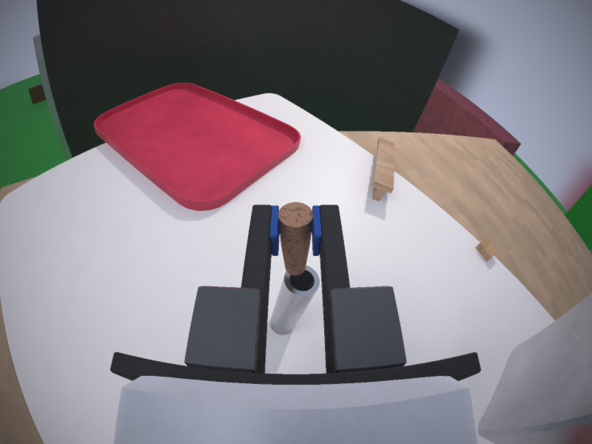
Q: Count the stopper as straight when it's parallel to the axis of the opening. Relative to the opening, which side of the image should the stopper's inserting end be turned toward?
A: Left
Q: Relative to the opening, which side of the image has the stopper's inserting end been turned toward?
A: Right
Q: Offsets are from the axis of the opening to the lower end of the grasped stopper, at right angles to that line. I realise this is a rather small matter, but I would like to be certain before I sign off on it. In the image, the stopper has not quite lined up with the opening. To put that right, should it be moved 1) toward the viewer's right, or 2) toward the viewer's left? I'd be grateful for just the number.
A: 1
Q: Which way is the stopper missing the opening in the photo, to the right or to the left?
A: It's missing it to the left.
